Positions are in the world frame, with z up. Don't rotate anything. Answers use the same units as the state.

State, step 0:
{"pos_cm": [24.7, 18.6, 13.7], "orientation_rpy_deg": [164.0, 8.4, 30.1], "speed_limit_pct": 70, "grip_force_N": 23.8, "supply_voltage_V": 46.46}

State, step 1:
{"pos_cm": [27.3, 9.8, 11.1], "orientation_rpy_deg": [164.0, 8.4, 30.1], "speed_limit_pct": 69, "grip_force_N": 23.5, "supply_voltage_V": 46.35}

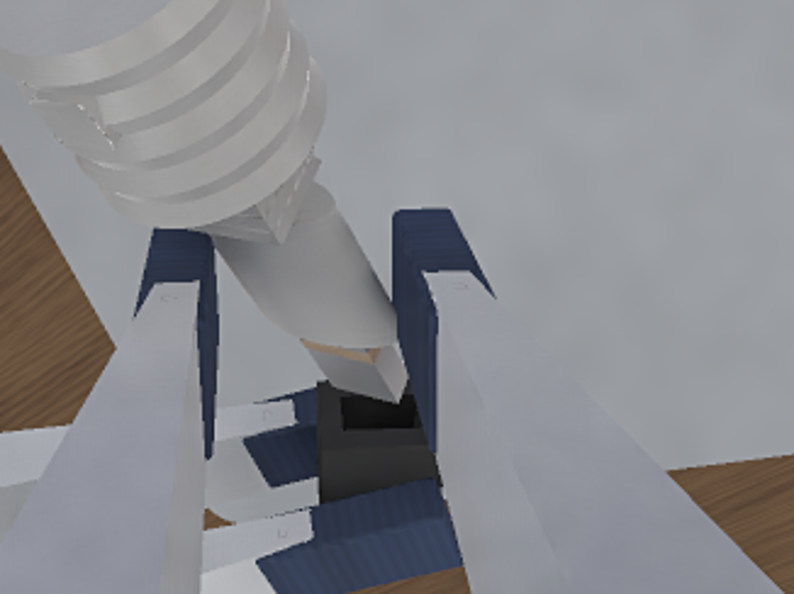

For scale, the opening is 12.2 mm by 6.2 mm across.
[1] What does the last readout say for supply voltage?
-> 46.35 V
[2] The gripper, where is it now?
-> [27.3, 9.8, 11.1]
